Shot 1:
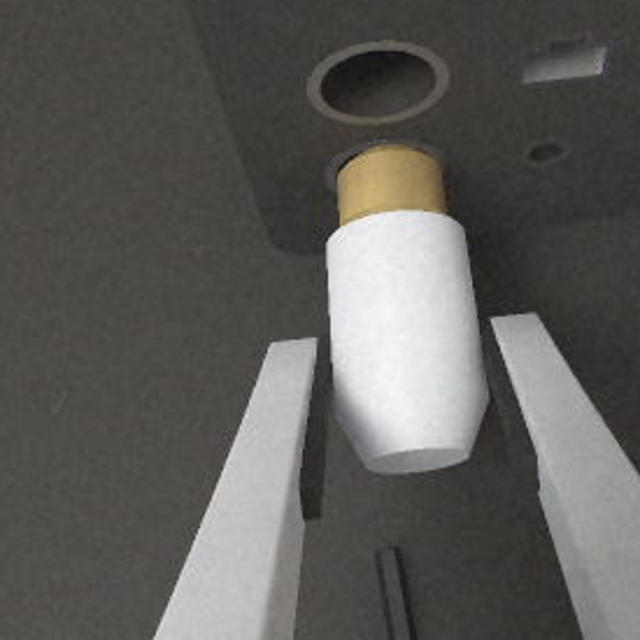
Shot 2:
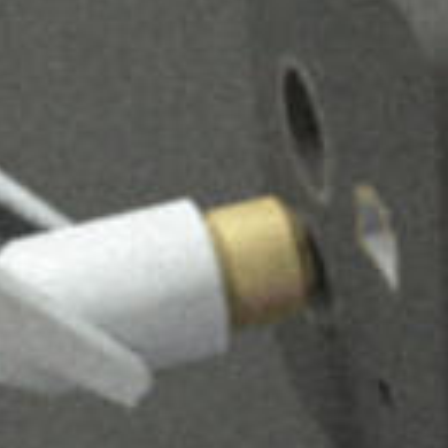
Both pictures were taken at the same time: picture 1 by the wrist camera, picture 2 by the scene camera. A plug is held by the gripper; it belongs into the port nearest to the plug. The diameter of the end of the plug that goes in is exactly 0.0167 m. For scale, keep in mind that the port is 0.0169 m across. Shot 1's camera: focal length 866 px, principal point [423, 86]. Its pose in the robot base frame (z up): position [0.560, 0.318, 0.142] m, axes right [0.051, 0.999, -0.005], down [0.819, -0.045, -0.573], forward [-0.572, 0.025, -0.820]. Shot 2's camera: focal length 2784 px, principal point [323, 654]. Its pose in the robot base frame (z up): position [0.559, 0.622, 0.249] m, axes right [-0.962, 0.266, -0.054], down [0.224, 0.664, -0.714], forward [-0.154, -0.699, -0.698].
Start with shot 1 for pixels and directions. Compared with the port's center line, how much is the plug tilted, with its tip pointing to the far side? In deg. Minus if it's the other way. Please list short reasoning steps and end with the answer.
If it were straight, the plug would be seen about 60° from end-on
It's seen about 60° from end-on
Its rear end leans 60 - 60 = 0°
So: 0
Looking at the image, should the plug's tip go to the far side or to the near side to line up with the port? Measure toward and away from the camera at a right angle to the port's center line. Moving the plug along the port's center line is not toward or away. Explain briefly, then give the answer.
Shot 1: tip at [388, 163], port at [385, 171]
Shot 2: tip at [300, 253], port at [315, 283]
Let g be the gap along the axis, d the offset away from shot 1's camera, and s the offset to the right in shot 1
s ≈ 0.6 mm
In shot 1 it looks -1.3 mm out along the axis: 0.87 g + 0.49 d = -1.3
In shot 2 it looks -4.5 mm across the axis (down is positive): 0.8 d + 0.6 s = -4.5
Solving: g = 1.9 mm, d = -6.1 mm
So: far side
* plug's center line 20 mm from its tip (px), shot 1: [399, 279]
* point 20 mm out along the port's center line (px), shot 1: [399, 283]
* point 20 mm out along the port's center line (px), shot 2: [180, 319]
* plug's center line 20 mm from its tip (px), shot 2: [162, 287]
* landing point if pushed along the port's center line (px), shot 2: [314, 249]
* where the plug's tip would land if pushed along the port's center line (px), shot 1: [386, 153]
